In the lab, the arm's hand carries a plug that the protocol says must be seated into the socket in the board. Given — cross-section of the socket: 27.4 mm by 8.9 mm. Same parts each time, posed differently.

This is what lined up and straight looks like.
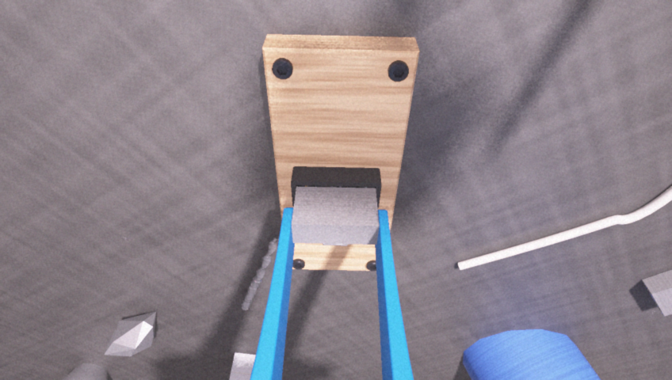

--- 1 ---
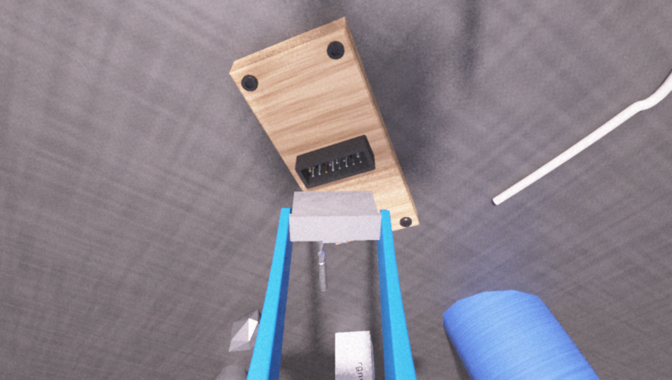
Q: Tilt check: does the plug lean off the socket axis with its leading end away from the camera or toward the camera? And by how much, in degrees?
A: 16° away
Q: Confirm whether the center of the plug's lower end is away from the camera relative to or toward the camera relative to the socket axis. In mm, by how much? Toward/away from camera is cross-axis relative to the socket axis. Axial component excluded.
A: 5.0 mm toward
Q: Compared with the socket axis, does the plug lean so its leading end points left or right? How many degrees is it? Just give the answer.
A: 3° left
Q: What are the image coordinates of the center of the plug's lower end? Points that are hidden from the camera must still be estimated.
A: (333, 201)
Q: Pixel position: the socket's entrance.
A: (335, 168)

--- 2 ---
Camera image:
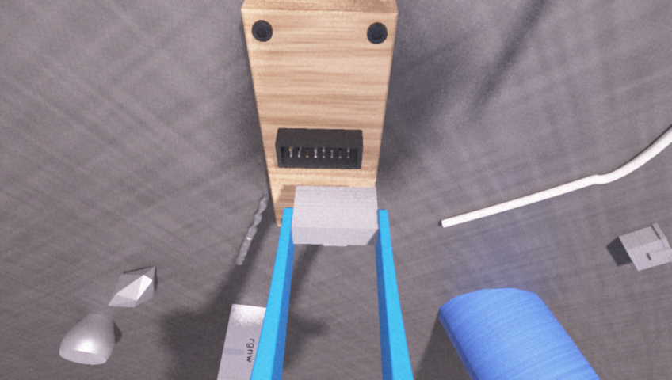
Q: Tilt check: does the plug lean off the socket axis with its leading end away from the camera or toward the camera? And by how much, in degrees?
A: 1° away
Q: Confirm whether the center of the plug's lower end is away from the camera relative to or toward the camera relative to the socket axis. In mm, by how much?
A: 4.6 mm away
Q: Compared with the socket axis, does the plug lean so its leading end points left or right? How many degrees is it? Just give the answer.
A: 0°
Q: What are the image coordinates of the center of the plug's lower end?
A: (335, 194)
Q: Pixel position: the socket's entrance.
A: (319, 156)

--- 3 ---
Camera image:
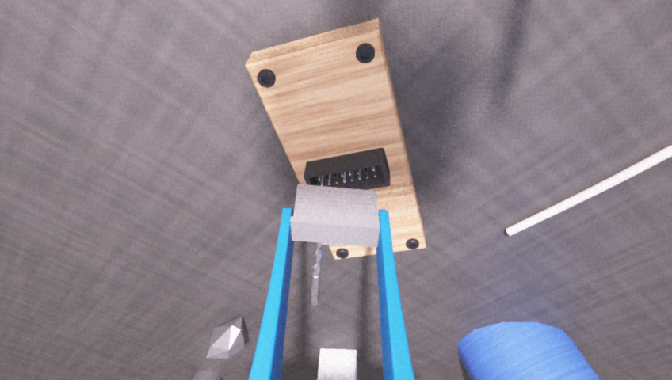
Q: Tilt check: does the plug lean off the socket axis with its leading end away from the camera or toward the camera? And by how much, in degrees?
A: 0°
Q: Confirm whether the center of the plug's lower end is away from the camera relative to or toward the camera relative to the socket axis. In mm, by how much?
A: 2.7 mm toward
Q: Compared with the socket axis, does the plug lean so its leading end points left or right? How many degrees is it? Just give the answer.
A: 3° left
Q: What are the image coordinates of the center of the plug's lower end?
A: (335, 195)
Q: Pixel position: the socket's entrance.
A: (346, 180)

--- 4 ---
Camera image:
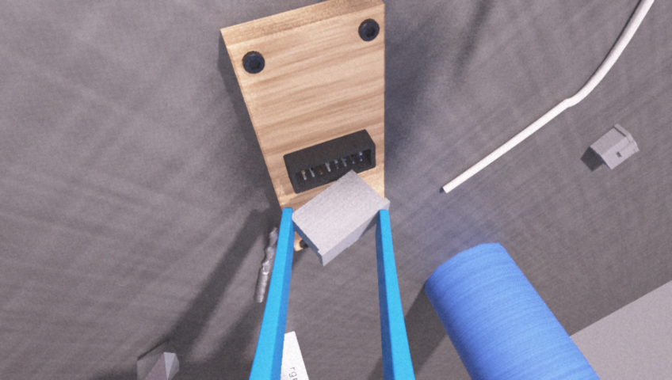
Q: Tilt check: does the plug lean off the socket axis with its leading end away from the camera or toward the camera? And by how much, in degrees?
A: 13° toward
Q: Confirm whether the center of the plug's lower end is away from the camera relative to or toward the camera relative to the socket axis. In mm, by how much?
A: 2.2 mm away
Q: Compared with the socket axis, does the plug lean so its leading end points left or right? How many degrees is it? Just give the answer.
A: 18° left
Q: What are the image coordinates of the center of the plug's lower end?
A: (321, 197)
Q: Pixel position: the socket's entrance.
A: (334, 169)

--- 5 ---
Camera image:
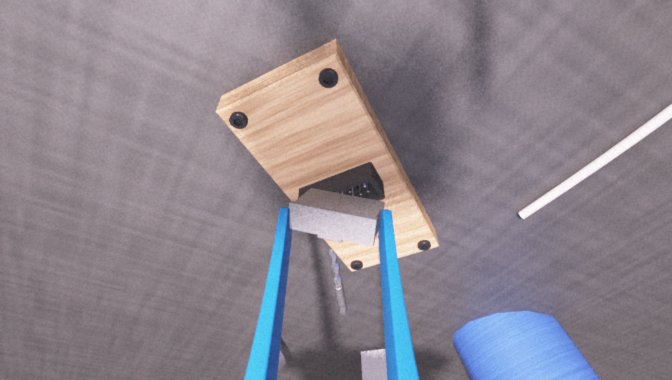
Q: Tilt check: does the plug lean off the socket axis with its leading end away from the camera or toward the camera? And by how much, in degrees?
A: 27° away
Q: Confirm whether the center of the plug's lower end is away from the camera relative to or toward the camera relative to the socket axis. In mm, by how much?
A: 3.8 mm toward
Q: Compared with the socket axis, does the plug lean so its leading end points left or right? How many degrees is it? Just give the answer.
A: 17° right
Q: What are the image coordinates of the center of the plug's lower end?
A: (346, 205)
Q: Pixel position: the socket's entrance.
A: (340, 201)

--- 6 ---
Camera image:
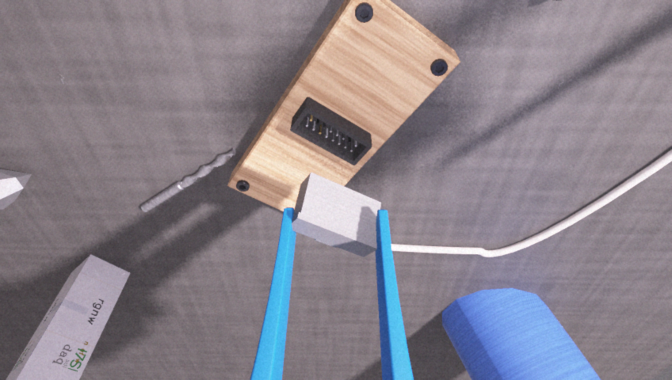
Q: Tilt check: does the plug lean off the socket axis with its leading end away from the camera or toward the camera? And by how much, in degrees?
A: 14° toward
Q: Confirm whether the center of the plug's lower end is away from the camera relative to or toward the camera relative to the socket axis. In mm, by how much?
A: 3.1 mm away
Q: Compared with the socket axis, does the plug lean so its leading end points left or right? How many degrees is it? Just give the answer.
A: 8° right
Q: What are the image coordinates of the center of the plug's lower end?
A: (341, 192)
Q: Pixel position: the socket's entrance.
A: (331, 138)

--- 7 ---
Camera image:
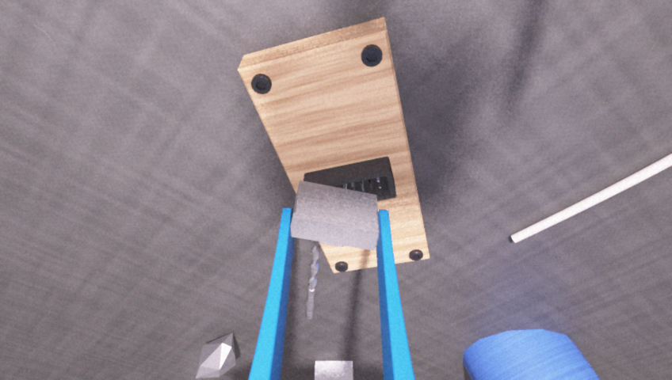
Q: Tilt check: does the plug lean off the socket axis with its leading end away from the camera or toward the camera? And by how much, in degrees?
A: 0°
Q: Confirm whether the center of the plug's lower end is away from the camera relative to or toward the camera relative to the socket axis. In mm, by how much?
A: 1.2 mm away
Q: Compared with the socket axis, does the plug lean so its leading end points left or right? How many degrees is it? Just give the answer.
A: 0°
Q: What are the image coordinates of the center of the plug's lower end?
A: (335, 195)
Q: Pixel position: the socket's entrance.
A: (349, 193)
